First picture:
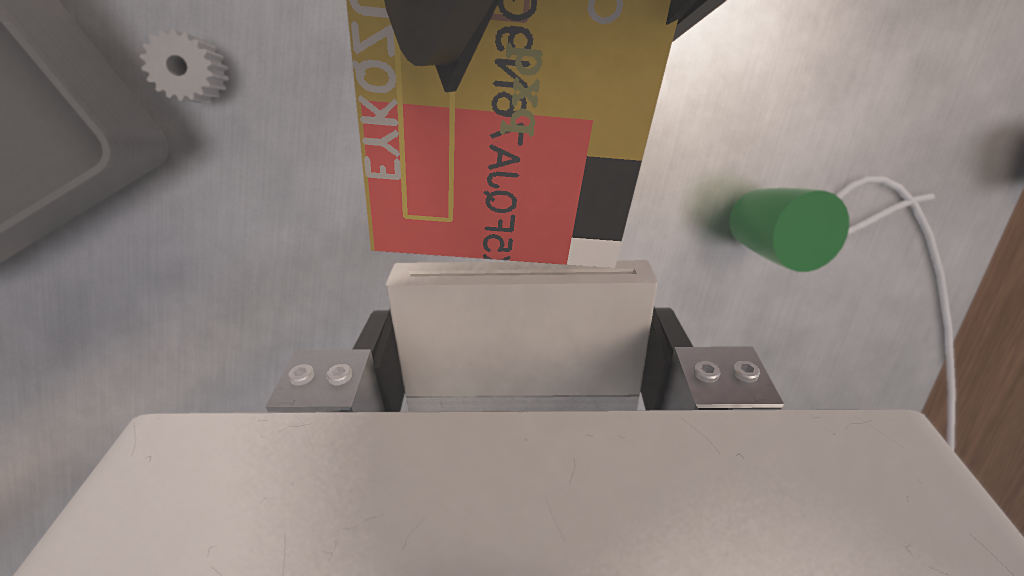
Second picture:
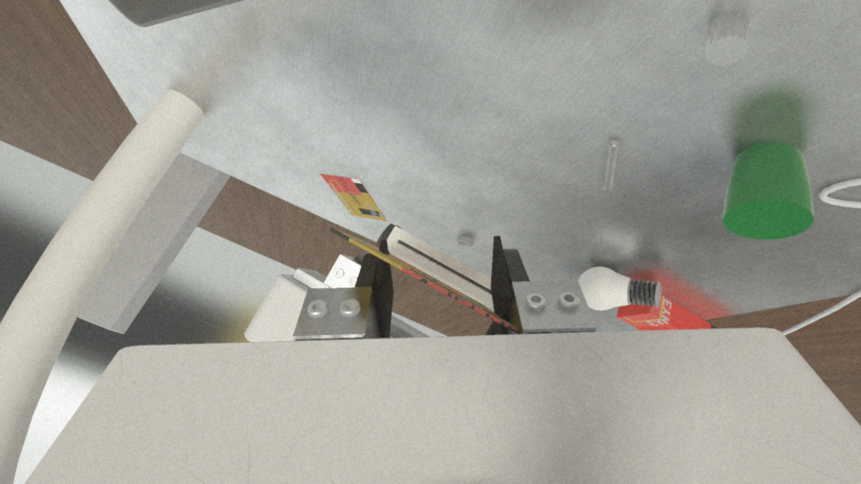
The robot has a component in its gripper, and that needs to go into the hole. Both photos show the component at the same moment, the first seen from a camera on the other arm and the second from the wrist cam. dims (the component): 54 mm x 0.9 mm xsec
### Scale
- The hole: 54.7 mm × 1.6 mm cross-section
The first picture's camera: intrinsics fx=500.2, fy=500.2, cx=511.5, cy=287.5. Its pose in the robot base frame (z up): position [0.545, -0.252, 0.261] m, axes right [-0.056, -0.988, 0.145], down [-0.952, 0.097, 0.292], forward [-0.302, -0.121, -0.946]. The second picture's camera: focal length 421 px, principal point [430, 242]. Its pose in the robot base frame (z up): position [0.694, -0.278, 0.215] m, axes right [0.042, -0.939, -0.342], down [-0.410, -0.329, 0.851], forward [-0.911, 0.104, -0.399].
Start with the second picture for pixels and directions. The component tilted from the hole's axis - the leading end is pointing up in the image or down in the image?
up
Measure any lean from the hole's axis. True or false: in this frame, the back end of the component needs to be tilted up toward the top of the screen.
True
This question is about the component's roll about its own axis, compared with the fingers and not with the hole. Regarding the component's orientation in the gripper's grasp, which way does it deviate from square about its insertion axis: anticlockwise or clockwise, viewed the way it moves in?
Clockwise
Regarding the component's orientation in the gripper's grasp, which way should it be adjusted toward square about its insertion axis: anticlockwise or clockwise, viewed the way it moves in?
Anticlockwise
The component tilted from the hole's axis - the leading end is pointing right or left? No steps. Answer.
left
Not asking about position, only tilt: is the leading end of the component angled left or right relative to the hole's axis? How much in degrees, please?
left, 3°
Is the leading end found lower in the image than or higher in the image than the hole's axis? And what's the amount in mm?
lower, 4 mm
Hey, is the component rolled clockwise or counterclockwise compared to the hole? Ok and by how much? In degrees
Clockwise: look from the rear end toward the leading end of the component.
counterclockwise, 1°
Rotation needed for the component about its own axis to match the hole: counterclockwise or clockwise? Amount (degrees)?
clockwise, 1°
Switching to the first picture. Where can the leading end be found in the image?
[494, 258]
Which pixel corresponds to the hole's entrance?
[520, 272]
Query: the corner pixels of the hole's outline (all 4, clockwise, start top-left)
[413, 272], [629, 269], [630, 272], [411, 275]
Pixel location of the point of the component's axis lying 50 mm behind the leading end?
[514, 2]
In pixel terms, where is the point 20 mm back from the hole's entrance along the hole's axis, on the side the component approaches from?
[520, 194]
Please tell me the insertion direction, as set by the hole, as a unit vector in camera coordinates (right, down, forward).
[0.02, 0.85, 0.53]
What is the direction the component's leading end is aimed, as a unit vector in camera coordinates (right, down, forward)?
[-0.09, 0.80, 0.60]
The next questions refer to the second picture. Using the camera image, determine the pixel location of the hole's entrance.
[448, 268]
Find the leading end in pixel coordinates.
[428, 275]
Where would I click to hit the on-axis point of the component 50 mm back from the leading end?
[427, 278]
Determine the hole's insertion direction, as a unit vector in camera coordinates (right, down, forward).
[0.04, 0.19, 0.98]
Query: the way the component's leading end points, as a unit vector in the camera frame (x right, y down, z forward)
[0.00, 0.06, 1.00]
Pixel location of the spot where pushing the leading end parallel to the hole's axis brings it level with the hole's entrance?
[428, 277]
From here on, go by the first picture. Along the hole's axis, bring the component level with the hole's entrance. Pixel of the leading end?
[495, 290]
